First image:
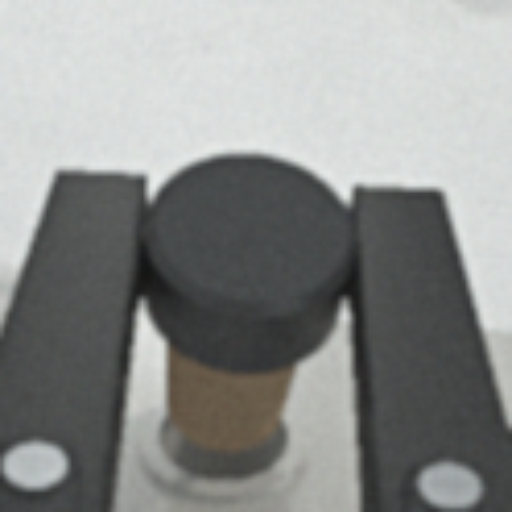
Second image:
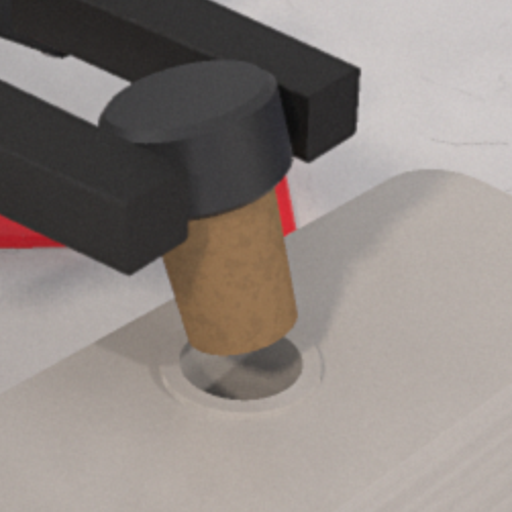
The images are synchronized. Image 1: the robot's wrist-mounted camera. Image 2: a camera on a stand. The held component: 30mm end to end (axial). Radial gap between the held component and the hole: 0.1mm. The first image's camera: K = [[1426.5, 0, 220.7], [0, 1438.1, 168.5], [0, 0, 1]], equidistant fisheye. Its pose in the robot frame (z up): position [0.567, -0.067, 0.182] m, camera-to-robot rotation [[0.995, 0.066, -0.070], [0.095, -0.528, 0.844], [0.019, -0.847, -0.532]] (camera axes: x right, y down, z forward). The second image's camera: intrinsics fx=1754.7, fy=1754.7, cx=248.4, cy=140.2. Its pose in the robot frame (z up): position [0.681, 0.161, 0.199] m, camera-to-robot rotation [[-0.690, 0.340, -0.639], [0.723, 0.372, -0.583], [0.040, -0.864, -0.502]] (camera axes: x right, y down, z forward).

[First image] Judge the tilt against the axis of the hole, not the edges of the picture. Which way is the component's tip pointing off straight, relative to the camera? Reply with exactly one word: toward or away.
away

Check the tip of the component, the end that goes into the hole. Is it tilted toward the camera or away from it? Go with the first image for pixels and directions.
Away from it

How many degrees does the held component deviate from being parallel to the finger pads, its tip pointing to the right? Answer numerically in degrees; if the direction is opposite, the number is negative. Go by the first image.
-3.2

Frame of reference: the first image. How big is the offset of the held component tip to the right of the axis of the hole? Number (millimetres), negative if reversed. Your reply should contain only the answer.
0

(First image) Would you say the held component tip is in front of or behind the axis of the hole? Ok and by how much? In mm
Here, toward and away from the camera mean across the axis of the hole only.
0 mm

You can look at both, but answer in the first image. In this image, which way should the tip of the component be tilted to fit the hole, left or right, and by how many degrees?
Right, 4.2 degrees

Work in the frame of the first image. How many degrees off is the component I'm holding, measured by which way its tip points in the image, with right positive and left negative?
-4.2°

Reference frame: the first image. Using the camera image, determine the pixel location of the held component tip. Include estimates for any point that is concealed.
(224, 399)

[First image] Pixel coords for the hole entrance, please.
(223, 435)

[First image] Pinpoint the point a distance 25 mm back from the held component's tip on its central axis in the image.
(247, 254)

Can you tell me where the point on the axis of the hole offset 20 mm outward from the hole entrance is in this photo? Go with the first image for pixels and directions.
(227, 291)

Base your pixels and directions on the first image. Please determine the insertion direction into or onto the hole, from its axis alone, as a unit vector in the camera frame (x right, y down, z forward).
[-0.02, 0.85, 0.53]

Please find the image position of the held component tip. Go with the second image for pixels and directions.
(242, 324)

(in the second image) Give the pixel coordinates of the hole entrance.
(241, 361)

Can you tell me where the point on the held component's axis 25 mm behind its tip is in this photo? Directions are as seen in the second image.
(194, 131)

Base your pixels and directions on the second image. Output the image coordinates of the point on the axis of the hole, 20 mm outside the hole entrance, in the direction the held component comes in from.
(247, 218)

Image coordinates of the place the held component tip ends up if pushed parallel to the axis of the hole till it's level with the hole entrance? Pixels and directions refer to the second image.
(240, 361)

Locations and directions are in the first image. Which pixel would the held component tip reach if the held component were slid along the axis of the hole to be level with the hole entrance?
(223, 435)

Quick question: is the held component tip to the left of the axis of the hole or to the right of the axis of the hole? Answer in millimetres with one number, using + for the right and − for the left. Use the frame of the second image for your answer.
0
